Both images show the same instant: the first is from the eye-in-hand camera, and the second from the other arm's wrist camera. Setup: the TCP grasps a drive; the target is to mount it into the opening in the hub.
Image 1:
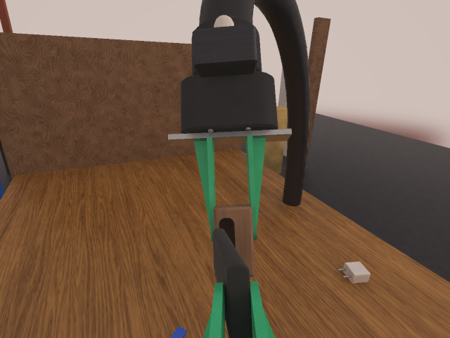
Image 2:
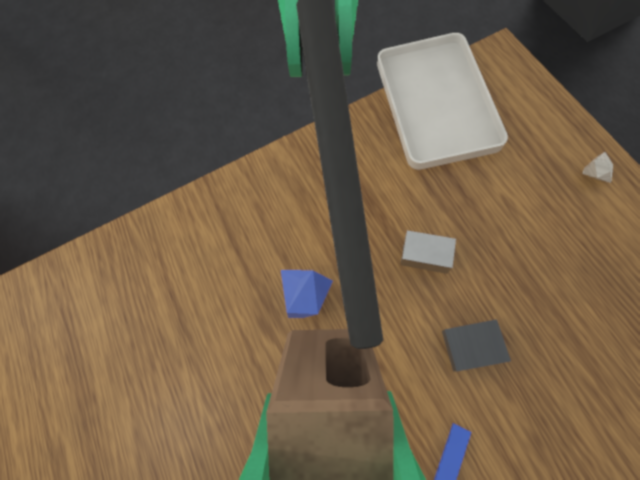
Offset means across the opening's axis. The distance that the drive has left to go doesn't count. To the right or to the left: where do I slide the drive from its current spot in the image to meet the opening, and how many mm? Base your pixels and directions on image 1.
To the right, 6 mm
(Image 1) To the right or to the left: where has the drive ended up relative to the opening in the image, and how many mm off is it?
To the left, 6 mm
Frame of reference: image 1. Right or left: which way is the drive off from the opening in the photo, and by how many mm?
Left, 6 mm
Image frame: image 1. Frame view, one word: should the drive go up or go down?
up
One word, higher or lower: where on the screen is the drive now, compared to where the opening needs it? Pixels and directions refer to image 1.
lower
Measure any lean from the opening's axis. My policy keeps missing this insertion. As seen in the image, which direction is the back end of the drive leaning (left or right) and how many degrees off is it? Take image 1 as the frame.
Right, 8 degrees
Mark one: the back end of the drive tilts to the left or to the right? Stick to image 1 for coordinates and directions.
right
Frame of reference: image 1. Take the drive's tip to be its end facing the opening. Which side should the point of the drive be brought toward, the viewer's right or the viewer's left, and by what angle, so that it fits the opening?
The viewer's right, 8°
